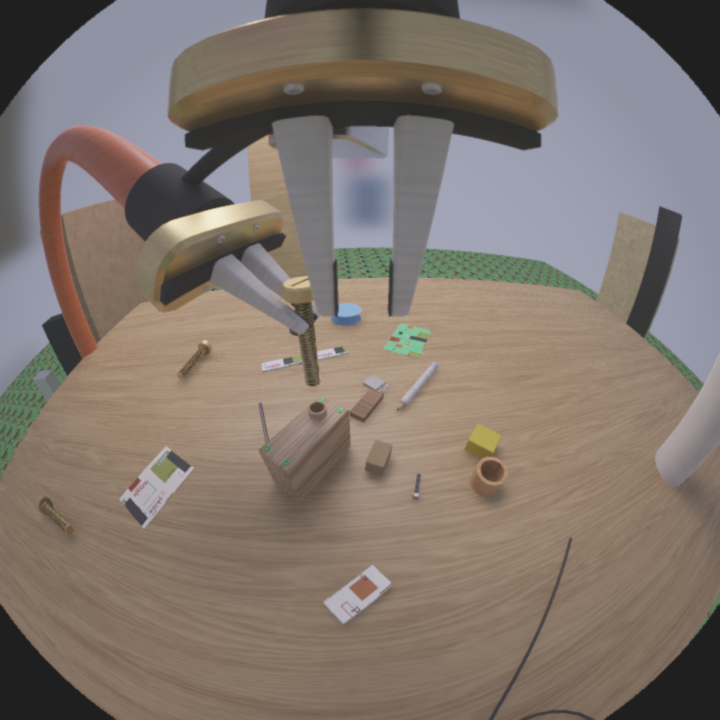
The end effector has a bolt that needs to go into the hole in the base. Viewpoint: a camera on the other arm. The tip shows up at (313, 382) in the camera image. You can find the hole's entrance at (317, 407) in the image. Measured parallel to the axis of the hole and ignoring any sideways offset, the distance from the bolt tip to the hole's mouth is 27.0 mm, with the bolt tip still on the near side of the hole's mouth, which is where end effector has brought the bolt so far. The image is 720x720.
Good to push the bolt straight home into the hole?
Yes. It's lined up and straight, so slide it straight in.
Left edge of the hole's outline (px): (309, 408)
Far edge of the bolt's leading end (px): (312, 377)
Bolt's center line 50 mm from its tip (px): (305, 323)
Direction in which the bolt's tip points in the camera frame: [0.01, 0.81, 0.59]
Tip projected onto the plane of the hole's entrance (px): (317, 407)
